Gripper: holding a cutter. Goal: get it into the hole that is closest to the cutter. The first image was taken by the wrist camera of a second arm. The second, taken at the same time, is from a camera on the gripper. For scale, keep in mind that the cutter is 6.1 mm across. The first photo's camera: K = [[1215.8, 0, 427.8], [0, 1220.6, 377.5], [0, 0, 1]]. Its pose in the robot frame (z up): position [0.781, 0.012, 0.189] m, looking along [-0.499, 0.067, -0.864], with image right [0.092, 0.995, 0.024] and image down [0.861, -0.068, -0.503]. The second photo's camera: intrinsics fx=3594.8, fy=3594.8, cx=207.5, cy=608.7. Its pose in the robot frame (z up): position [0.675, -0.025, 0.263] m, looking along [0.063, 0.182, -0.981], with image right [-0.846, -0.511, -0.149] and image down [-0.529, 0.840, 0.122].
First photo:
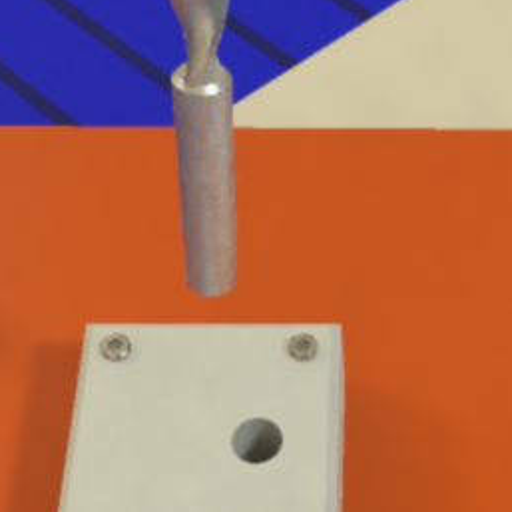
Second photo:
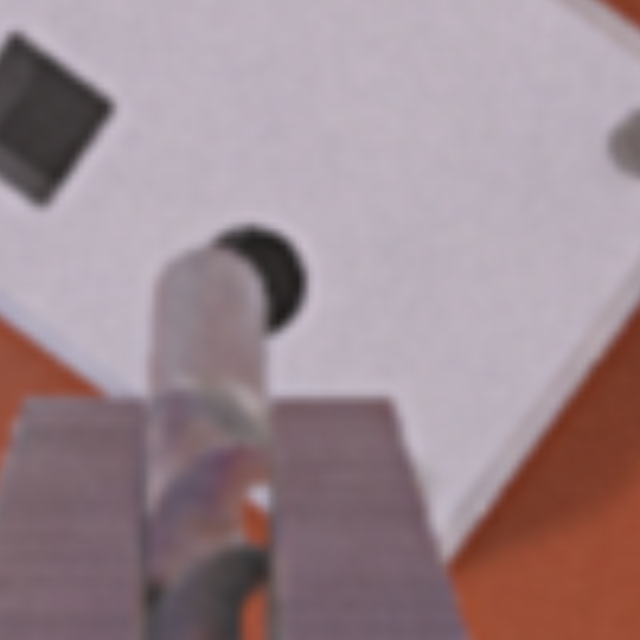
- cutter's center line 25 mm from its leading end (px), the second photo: [208, 420]
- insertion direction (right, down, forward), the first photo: [-0.02, 0.50, 0.86]
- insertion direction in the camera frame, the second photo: [0.15, -0.12, 0.98]
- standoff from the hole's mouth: 36.9 mm
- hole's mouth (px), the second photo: [250, 283]
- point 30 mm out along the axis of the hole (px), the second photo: [177, 300]
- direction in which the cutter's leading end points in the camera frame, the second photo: [0.00, -0.31, 0.95]
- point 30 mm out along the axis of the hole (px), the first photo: [233, 328]
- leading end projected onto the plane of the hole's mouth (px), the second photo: [293, 277]
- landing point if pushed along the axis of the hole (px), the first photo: [244, 428]
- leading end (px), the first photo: [211, 282]

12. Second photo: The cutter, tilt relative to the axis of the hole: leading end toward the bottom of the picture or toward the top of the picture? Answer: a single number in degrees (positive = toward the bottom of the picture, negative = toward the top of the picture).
-11
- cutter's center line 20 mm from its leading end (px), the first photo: [204, 143]

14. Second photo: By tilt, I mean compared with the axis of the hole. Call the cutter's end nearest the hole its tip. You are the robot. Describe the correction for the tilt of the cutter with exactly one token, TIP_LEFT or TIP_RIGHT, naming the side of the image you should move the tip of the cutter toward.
TIP_RIGHT

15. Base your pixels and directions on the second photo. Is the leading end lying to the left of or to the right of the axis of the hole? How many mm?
2.8 mm right

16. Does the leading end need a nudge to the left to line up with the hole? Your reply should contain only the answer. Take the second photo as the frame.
yes
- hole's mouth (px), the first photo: [257, 440]
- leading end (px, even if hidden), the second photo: [208, 299]

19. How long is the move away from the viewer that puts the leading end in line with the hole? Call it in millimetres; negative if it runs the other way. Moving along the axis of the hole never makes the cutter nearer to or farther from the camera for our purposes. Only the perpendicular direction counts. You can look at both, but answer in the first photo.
-2.5

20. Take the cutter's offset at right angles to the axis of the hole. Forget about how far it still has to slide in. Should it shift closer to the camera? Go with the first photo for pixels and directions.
Yes
